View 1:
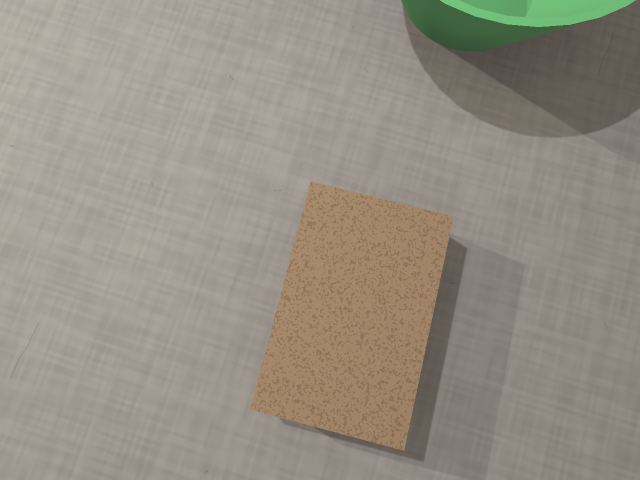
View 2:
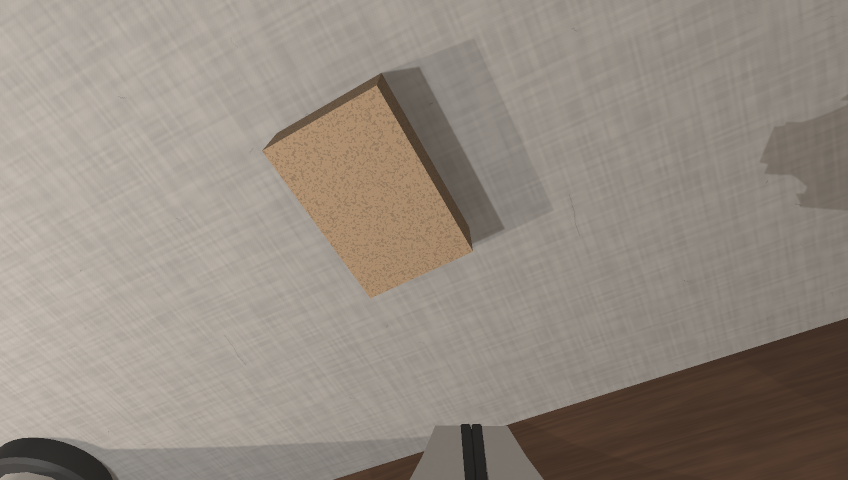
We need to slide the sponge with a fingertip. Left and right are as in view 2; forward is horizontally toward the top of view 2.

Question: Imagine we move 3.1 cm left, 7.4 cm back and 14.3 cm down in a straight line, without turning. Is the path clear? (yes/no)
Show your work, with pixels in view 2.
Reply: Path of the gripper's tip: (469, 442) to (385, 311)
Height above the table: 18.0 cm to 3.7 cm
Nothing is in the way.
Answer: yes
